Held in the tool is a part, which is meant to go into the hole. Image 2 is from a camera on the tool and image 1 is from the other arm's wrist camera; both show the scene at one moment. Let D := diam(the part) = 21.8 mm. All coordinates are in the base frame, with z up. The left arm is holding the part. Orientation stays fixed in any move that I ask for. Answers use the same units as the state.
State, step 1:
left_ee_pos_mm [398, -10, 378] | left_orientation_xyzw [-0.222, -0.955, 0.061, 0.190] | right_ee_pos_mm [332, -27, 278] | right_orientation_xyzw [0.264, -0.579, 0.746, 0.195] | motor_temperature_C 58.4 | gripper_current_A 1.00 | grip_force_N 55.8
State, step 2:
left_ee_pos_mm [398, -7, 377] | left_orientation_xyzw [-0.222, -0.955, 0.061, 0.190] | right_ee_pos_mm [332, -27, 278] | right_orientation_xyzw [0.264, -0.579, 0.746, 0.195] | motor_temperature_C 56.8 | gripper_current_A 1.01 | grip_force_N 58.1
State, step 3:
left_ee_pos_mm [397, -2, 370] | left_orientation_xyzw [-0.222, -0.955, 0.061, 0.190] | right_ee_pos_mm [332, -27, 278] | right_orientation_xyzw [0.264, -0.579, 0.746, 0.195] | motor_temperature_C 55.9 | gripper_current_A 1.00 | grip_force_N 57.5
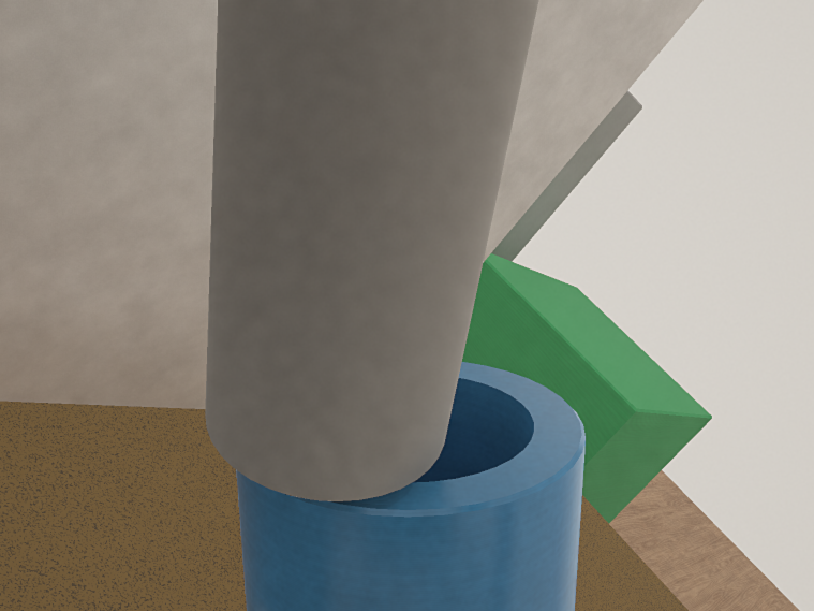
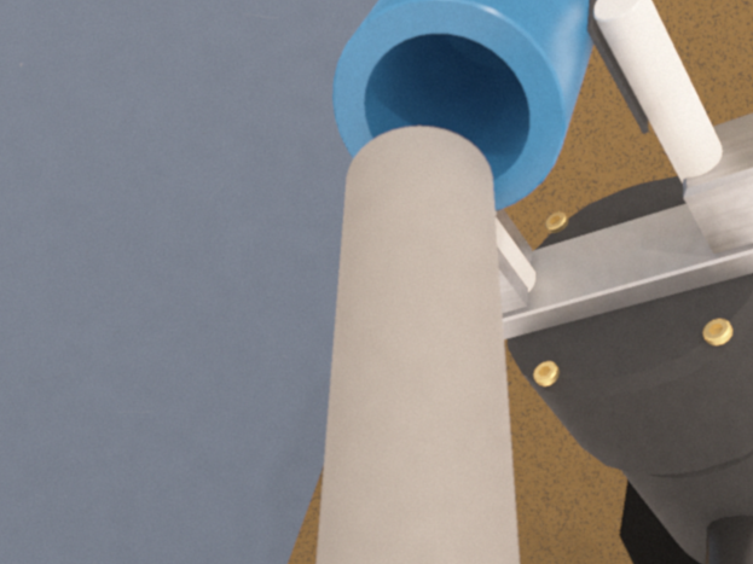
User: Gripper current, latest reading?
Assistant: 1.00 A
